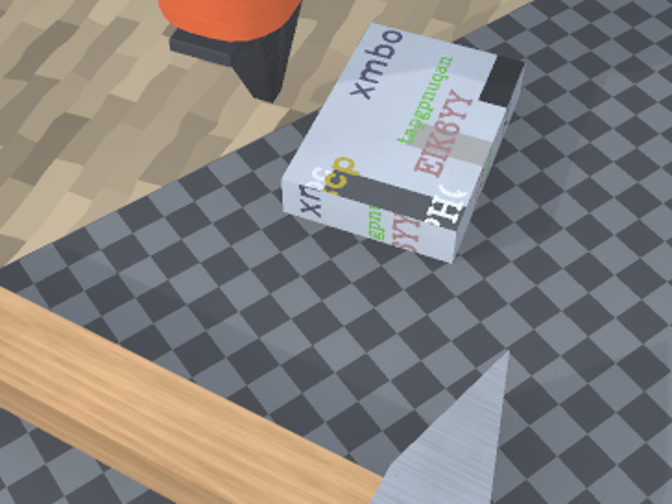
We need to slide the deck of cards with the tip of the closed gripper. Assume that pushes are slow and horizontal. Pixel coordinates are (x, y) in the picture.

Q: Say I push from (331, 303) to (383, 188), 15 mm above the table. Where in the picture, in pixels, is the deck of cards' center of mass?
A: (408, 134)

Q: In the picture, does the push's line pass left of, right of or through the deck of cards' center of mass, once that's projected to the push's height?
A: Through it

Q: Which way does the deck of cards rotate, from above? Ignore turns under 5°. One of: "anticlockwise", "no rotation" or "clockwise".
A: no rotation
